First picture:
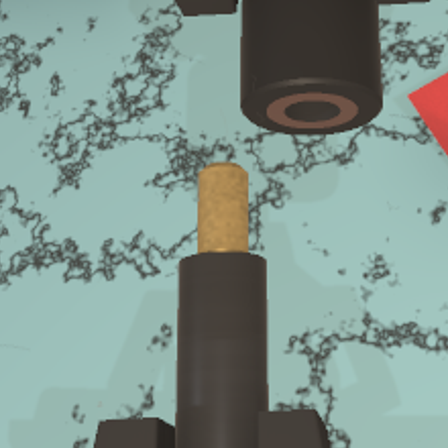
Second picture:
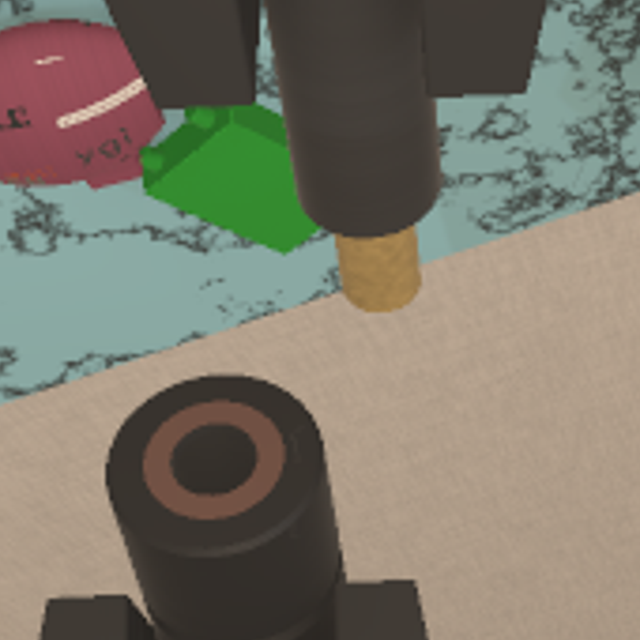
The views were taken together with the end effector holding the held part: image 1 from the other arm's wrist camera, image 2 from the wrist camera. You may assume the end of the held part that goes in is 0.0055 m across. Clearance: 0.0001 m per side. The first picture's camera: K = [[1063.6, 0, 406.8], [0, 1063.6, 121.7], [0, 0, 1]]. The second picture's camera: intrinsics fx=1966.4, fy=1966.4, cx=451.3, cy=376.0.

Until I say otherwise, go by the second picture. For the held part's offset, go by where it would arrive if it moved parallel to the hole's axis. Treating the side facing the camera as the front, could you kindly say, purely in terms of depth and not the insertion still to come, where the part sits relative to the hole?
Behind it

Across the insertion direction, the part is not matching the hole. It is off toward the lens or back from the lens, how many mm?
Back from the lens, 11.0 mm.

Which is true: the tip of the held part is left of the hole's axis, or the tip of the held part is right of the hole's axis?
Right

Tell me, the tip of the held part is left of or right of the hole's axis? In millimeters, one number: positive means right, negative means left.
13.1
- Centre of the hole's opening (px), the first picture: (312, 111)
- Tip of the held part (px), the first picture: (223, 167)
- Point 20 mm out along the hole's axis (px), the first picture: (316, 306)
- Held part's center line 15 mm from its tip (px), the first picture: (222, 299)
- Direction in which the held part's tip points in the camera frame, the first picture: [-0.06, -0.93, 0.37]
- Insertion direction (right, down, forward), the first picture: [-0.05, -0.93, 0.37]
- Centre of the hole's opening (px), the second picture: (214, 459)
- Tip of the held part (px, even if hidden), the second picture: (382, 289)
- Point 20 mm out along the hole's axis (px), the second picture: (165, 265)
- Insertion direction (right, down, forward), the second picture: [0.04, 0.59, 0.81]
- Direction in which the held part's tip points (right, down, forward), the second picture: [0.05, 0.59, 0.81]
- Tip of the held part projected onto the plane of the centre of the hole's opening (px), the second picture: (383, 296)
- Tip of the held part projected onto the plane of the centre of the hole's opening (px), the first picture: (223, 160)

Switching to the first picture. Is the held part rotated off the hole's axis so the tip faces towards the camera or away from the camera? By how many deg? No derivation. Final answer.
0°
